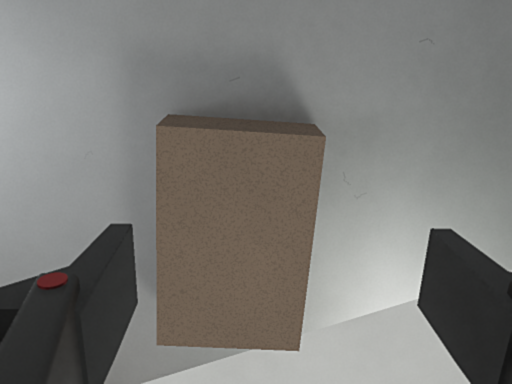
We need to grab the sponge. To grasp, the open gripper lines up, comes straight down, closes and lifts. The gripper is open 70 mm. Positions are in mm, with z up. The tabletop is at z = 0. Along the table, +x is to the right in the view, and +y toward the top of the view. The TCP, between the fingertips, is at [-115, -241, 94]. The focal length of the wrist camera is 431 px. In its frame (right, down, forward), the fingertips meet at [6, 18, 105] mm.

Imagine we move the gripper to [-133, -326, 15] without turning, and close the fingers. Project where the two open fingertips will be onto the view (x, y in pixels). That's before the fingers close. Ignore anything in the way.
[152, 345] and [299, 346]

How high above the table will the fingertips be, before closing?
15 mm

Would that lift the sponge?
No.
